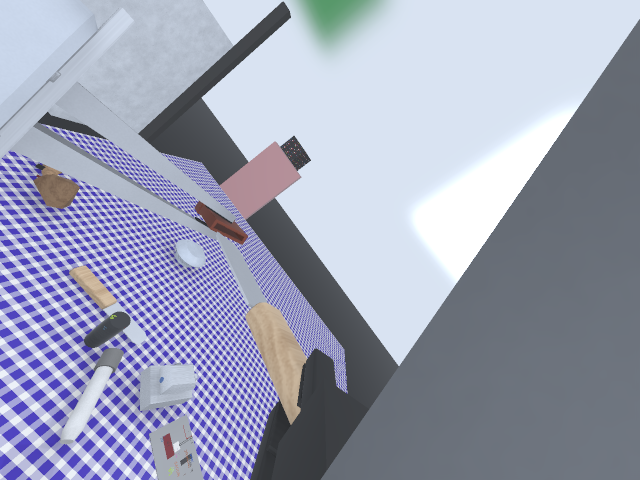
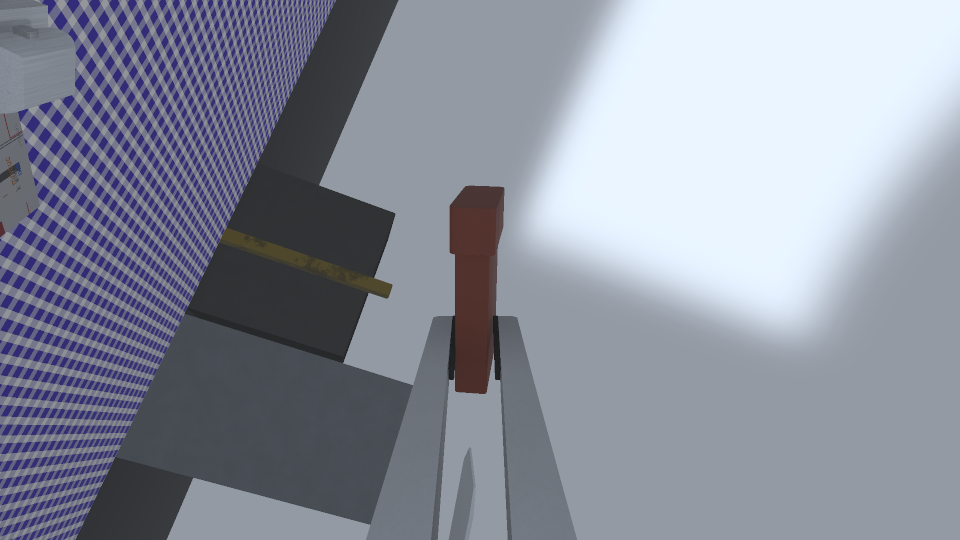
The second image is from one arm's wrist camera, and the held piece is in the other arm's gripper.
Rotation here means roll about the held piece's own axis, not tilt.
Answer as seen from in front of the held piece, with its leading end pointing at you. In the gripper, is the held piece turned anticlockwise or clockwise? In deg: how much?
Anticlockwise, 11.9°
